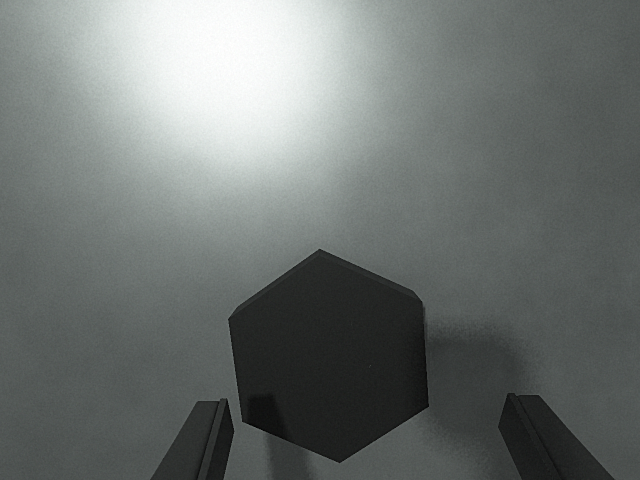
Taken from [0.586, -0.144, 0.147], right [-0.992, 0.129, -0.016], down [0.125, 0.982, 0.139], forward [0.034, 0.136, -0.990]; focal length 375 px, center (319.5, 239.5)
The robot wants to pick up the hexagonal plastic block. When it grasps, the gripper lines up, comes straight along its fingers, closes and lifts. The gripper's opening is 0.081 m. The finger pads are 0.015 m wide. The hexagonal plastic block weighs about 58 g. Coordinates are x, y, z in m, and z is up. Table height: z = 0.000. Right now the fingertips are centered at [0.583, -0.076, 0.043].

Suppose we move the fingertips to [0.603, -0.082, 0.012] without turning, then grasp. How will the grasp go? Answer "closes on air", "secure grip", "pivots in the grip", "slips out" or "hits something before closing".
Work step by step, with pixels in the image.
Open fingertips: [195, 357] and [408, 353]
Their height above the table: 0.012 m
Way in: a finger hits the hexagonal plastic block at [410, 376].
Answer: hits something before closing

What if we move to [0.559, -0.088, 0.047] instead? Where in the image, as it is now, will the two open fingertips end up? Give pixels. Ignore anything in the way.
[301, 377] and [589, 372]

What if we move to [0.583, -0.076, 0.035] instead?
[237, 400] and [491, 396]

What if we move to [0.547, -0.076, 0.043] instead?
[347, 401] and [622, 396]
